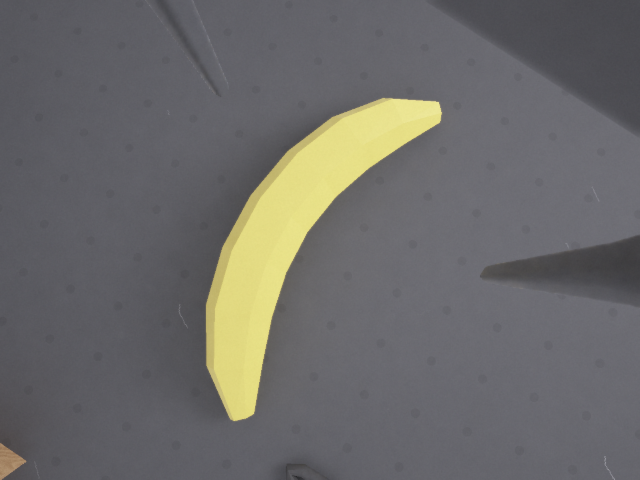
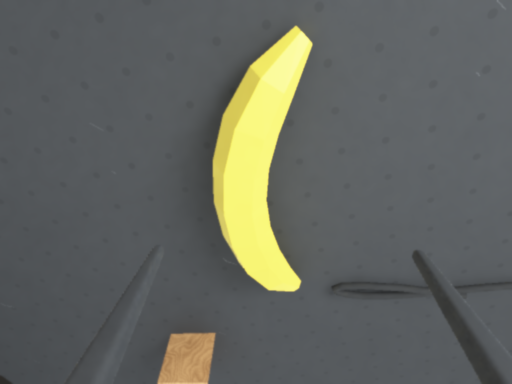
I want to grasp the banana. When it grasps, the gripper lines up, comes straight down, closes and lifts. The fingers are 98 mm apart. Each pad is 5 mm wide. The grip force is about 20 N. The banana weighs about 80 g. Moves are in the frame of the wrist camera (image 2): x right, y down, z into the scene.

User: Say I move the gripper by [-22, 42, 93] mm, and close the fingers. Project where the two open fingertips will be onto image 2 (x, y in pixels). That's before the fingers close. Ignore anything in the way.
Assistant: [173, 282] and [312, 285]

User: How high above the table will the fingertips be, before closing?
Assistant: 17 mm

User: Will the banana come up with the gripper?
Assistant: No

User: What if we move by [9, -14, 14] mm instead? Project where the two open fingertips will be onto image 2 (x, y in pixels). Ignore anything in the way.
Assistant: [192, 212] and [415, 215]

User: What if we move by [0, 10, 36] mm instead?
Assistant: [185, 254] and [375, 257]

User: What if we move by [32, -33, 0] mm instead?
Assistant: [243, 166] and [493, 169]

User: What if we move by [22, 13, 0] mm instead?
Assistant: [219, 281] and [469, 286]

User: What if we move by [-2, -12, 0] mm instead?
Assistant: [159, 219] and [408, 224]

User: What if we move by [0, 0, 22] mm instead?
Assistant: [177, 240] and [388, 244]

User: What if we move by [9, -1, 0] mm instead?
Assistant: [185, 245] and [434, 250]

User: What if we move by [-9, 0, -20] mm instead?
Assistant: [117, 260] and [416, 266]
